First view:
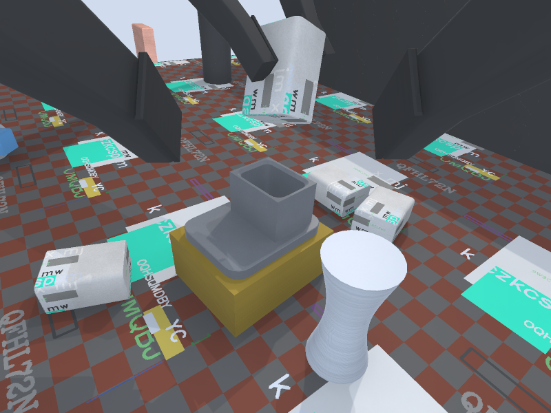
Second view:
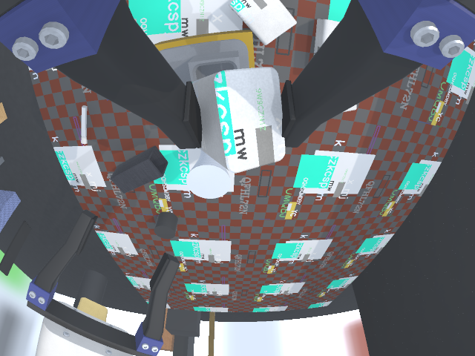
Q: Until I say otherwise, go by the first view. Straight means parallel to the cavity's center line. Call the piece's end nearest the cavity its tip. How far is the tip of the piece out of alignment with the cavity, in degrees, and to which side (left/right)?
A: 5.6 degrees, left
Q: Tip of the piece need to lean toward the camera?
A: No
